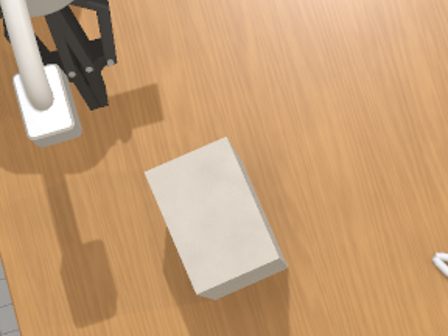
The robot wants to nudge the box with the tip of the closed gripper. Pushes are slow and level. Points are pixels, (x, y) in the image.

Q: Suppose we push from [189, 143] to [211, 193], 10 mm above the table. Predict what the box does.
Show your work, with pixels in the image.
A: In the image, it goes mostly down.
The center of mass is at [220, 222]. Projected to the push's height, it's at [227, 228].
The push's line passes through the center of mass.
Pushing down, through the center of mass, slides it with almost no turn.
Answer: It slides along with almost no turn.
